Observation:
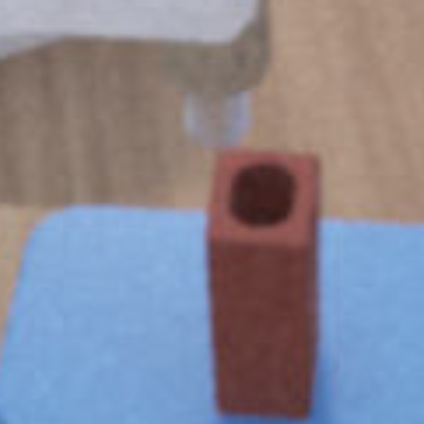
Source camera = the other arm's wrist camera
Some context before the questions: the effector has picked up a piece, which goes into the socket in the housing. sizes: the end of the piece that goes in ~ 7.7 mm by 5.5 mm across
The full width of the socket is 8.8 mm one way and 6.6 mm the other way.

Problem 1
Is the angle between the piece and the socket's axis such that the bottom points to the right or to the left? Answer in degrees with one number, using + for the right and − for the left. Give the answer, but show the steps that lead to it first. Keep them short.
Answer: Bottom at x=218, y=123
10 mm back along its center line: x=214, y=40
If it were straight, that would be at x=214, y=42
The difference has a component of 0.5 px to the right
At about 11.68 px/mm, that's 0.5 / 11.68 = 0.0 mm
Its top leans asin(0.0 / 10) = 0° that way
Answer: 0
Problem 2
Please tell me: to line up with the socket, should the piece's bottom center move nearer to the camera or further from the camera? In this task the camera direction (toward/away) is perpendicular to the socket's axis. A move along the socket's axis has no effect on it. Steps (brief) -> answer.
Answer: Bottom at x=218, y=123, socket at x=262, y=194
Gap along the axis ≈ 18.4 mm
Pushed straight in, it lands at x=225, y=257
Its miss has a component of 61.5 px nearer to the camera
Scale that way ≈ 7.77 px/mm
Offset = 61.5 / 7.77 = 7.9 mm
Answer: further
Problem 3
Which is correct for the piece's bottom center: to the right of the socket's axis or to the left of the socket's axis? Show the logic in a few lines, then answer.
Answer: Bottom at x=218, y=123, socket at x=262, y=194
Gap along the axis ≈ 18.4 mm
Pushed straight in, it lands at x=225, y=257
Its miss has a component of 39.5 px to the left
Scale that way ≈ 10.36 px/mm
Offset = 39.5 / 10.36 = 3.8 mm
Answer: left
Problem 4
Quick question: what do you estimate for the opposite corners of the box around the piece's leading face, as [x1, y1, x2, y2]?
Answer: [191, 97, 245, 149]
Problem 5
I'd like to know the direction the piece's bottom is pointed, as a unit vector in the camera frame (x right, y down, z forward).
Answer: [0.01, 0.69, 0.72]
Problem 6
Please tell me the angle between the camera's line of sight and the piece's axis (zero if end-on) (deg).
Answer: 46°
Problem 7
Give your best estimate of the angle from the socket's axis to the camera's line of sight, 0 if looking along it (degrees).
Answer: 42°
